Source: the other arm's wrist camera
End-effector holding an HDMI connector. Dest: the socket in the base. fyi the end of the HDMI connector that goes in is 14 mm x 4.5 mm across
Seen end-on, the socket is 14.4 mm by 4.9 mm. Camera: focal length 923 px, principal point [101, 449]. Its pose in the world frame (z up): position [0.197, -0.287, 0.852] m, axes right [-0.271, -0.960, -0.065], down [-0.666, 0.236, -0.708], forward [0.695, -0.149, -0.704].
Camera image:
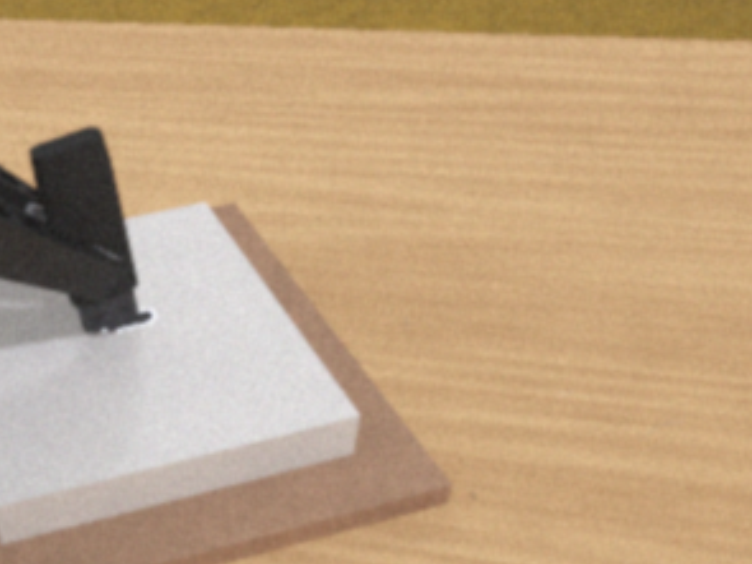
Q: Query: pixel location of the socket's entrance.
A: [126, 321]

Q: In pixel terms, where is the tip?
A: [111, 322]

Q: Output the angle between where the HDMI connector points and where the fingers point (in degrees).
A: 44 degrees

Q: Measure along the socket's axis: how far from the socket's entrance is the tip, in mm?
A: 2 mm

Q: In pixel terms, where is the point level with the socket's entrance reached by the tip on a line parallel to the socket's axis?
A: [112, 329]

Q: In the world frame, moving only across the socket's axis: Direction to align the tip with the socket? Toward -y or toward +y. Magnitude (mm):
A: -y, 4 mm

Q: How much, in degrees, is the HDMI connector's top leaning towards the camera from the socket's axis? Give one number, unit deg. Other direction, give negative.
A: +1

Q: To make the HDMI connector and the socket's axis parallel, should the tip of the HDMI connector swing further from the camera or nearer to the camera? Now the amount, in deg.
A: Nearer, 1 degree

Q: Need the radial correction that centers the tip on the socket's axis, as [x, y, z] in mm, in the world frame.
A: [1.9, -4.0, 0.0]

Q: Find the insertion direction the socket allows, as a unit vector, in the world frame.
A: [0.00, 0.00, -1.00]

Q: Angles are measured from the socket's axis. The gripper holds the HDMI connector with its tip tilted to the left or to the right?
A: The tip is tilted to the right.

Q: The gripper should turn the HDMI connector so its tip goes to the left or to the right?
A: So the tip goes to the left.

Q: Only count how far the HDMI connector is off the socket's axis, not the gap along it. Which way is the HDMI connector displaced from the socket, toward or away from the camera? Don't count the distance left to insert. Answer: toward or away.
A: toward

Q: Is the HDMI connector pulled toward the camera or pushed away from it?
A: pulled

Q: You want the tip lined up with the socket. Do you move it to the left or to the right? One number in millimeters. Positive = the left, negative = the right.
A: -3

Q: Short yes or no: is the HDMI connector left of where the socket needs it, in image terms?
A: Yes

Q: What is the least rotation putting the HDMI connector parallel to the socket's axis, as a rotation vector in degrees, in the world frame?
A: [8, -1, 0]
